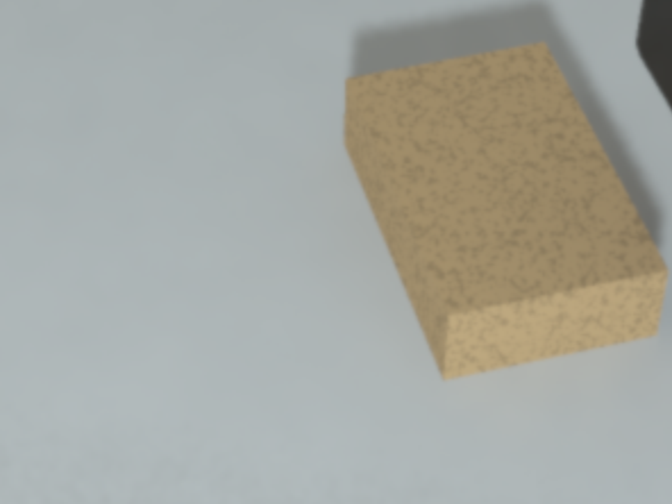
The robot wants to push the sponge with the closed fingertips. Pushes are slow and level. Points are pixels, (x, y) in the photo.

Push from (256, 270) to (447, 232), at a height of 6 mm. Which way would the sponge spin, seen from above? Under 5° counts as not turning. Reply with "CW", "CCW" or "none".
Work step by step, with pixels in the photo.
In the photo, it goes mostly right.
The center of mass is at (496, 203). Projected to the push's height, it's at (494, 223).
The push's line passes through the center of mass.
Pushing right, through the center of mass, slides it with almost no turn.
Answer: none
